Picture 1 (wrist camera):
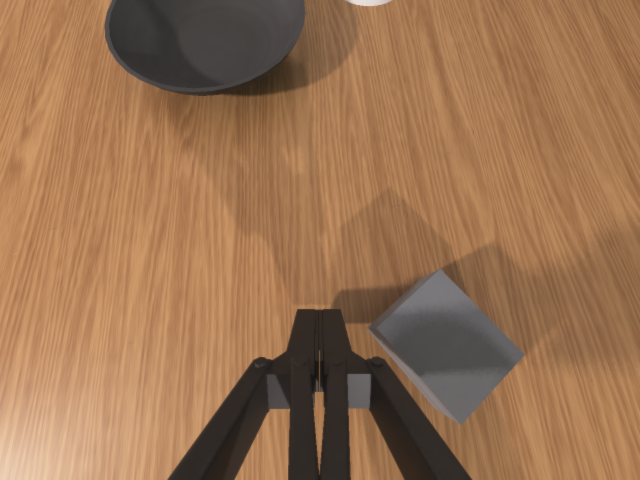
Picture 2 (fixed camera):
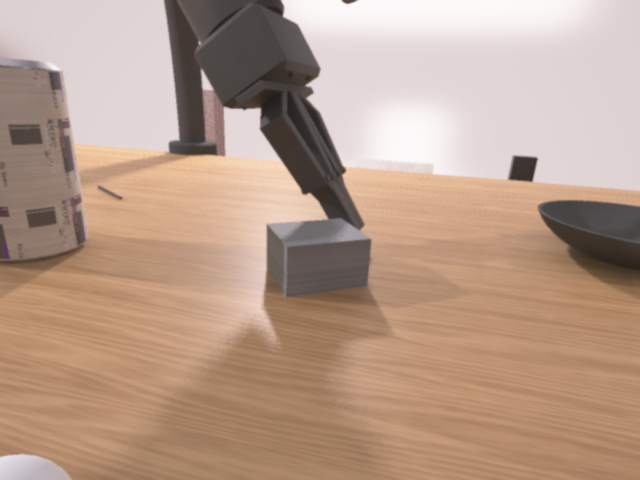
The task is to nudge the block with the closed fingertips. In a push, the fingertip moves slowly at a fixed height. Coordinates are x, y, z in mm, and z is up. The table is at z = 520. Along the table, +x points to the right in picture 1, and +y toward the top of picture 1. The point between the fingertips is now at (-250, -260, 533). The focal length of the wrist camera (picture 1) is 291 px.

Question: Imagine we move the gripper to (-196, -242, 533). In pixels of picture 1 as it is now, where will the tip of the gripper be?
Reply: (416, 288)

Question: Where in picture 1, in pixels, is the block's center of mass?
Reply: (436, 340)

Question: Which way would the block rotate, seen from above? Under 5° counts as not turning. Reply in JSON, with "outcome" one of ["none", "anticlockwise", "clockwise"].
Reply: {"outcome": "clockwise"}

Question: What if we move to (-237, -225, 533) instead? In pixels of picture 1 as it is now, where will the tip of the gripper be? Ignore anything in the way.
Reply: (340, 258)

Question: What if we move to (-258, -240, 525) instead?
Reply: (305, 287)

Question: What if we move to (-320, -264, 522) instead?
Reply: (194, 331)

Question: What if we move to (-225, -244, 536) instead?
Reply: (364, 291)
